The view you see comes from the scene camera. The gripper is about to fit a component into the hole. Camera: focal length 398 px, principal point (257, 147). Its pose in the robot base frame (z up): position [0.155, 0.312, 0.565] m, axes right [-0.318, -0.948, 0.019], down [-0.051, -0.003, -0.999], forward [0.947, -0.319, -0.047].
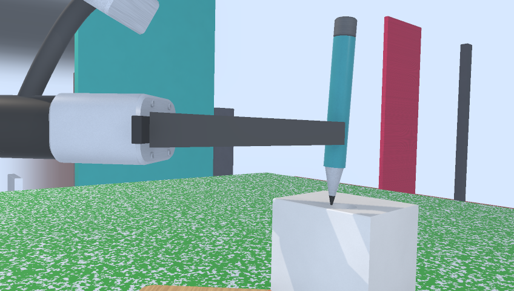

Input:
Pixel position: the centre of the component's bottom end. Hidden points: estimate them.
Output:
(331, 204)
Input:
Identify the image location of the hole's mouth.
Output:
(343, 206)
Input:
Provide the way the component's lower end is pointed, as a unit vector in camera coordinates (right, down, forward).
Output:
[-0.07, 1.00, 0.06]
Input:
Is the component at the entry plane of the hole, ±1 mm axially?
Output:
Yes
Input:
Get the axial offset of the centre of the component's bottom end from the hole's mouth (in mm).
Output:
0
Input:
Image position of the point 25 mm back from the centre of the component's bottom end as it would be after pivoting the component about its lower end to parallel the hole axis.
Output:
(332, 167)
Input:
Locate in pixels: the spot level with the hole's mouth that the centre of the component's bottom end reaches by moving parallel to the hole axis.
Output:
(331, 205)
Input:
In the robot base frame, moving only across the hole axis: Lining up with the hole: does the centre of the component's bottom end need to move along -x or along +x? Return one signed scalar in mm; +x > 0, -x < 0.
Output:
-6
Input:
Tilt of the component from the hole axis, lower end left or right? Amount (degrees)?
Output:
3° left
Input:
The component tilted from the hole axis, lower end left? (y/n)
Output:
Yes
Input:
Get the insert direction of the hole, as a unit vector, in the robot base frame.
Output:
[0.00, 0.00, -1.00]
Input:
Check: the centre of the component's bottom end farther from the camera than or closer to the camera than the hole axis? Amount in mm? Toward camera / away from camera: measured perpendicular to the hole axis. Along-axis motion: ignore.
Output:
Unclear from this view: probably between 6 mm closer and 9 mm farther. A closer look or another angle would help.
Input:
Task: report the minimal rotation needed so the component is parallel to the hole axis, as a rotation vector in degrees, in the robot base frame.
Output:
[-2, 1, 0]
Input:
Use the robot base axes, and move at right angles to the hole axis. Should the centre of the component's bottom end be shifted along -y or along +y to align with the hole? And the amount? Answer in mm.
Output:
6 mm -y
